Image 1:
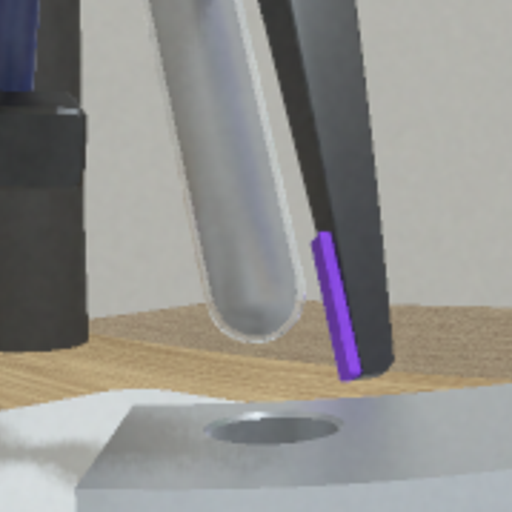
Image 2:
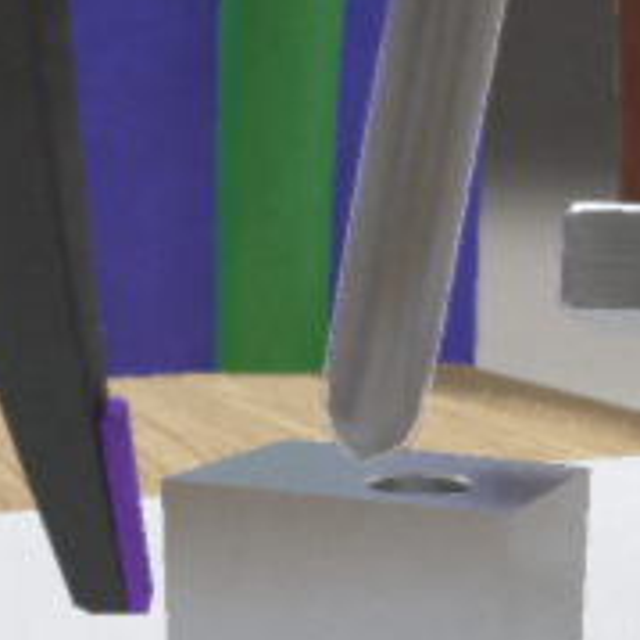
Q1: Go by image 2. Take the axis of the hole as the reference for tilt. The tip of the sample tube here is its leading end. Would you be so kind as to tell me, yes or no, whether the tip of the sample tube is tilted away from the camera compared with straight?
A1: Yes

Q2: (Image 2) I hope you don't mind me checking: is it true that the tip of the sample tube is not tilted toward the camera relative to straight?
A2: Yes

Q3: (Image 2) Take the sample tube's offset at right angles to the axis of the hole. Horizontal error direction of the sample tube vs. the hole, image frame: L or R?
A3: L

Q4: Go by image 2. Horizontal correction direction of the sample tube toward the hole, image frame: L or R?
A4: R

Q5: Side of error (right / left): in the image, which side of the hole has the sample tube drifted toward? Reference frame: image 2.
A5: Left

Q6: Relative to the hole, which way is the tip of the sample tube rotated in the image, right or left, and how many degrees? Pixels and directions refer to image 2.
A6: Left, 9 degrees

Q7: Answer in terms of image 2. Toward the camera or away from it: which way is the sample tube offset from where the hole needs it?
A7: Toward

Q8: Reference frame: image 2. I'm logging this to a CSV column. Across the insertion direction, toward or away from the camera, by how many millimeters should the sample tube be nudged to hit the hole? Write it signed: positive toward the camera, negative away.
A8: -18.3

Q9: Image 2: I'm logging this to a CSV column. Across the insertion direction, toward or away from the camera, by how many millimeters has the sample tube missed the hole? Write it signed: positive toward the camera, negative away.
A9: 18.3
